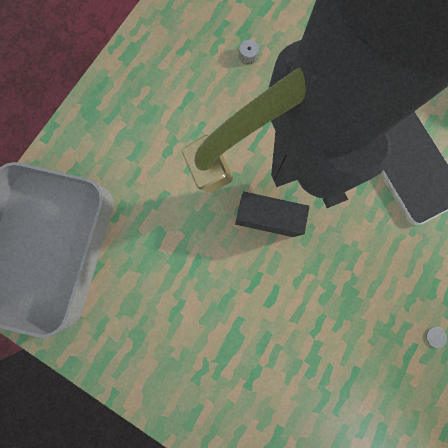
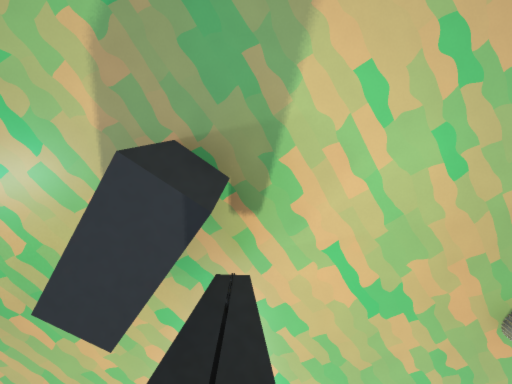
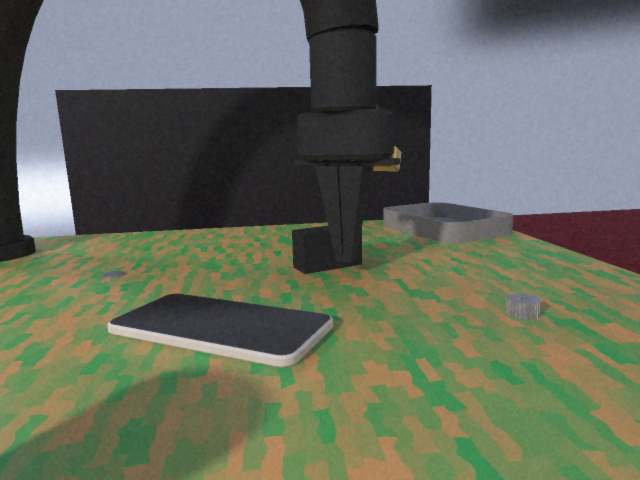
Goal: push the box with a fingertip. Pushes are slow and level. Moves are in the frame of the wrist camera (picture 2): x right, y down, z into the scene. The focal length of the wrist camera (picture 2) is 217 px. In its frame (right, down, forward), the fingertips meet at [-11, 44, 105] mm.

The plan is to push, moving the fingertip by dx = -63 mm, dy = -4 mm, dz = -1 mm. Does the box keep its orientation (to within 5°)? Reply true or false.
false
